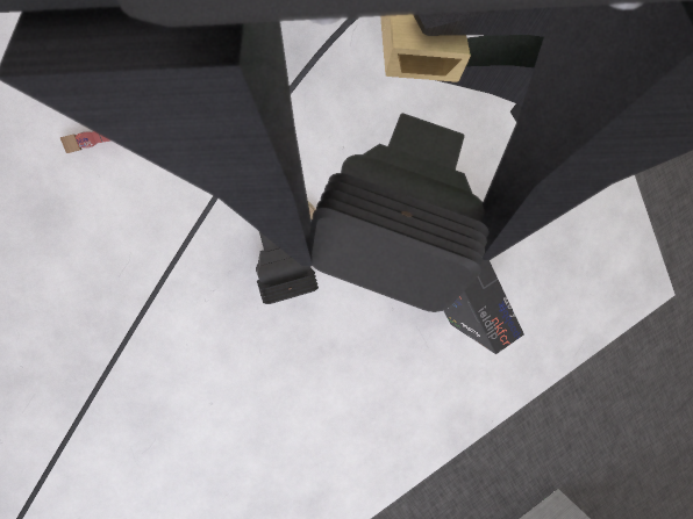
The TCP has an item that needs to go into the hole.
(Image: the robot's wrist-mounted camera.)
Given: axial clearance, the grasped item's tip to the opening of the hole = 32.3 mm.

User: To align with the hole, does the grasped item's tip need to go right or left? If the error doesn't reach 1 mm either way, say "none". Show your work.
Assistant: Tip at [429, 130], hole at [426, 65]
Gap along the axis ≈ 32.3 mm
Pushed straight in, it lands at [421, 69]
Its miss has a component of 5.7 px left
Scale that way ≈ 2.48 px/mm
Offset = 5.7 / 2.48 = 2.3 mm
Answer: right
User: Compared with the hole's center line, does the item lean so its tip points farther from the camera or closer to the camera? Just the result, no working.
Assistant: farther
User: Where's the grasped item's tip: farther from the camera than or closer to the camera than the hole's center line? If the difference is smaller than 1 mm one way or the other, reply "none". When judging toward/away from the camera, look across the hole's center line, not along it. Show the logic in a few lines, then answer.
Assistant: Tip at [429, 130], hole at [426, 65]
Gap along the axis ≈ 32.3 mm
Pushed straight in, it lands at [421, 69]
Its miss has a component of 3.0 px farther from the camera
Scale that way ≈ 1.86 px/mm
Offset = 3.0 / 1.86 = 1.6 mm
Answer: farther
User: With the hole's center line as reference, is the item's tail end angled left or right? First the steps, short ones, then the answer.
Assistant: Tip at [429, 130]
50 mm back along its center line: [396, 230]
If it were straight, that would be at [444, 245]
The difference has a component of 44.8 px left
At about 3.01 px/mm, that's 44.8 / 3.01 = 14.9 mm
Its tail end leans asin(14.9 / 50) = 17° that way, so its tip points right
Answer: left
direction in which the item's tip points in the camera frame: [0.33, -0.81, 0.49]
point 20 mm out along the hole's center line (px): [432, 102]
